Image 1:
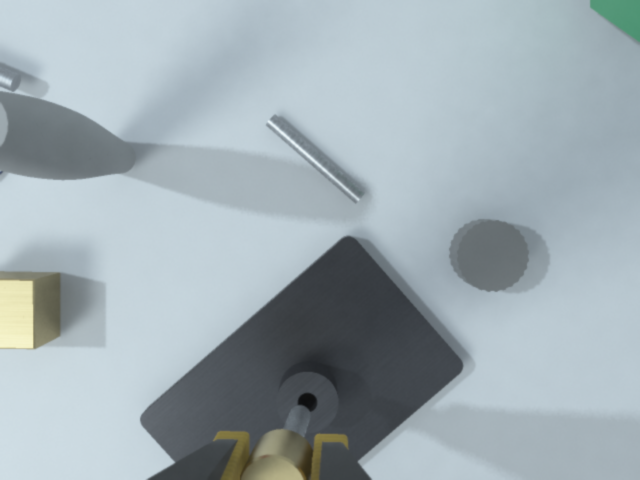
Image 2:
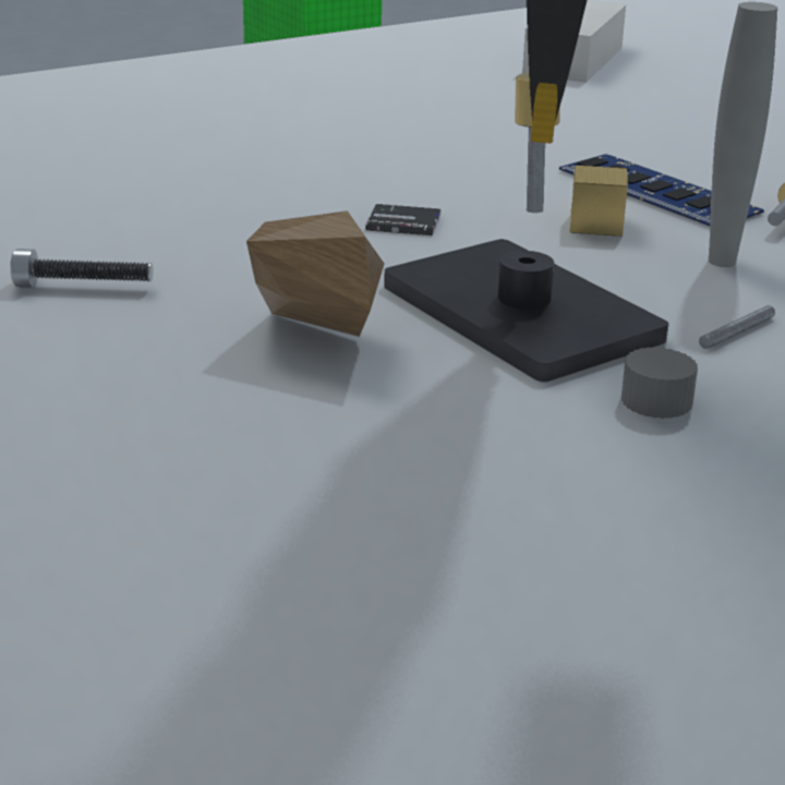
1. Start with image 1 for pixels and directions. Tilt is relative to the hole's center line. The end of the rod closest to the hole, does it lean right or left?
It leans right.

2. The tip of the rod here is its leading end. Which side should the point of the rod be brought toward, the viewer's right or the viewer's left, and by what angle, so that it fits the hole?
The viewer's left, 5.7°

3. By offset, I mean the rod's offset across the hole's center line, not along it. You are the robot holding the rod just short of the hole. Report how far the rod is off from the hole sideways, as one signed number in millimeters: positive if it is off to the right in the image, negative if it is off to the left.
-2.1 mm

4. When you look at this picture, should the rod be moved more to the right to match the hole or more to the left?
right

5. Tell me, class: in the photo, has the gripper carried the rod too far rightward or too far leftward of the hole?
It has carried it too far leftward.

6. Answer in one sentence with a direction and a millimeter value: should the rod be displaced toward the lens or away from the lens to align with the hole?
It should be displaced 1.5 mm away from the lens.

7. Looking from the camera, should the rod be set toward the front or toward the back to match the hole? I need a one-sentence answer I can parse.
It should be set toward the back.

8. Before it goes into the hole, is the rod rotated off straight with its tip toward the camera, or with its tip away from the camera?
It's rotated with its tip toward the camera.

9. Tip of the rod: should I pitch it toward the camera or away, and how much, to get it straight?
Away, 2.9°

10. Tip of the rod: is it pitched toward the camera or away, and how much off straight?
Toward, 2.9°
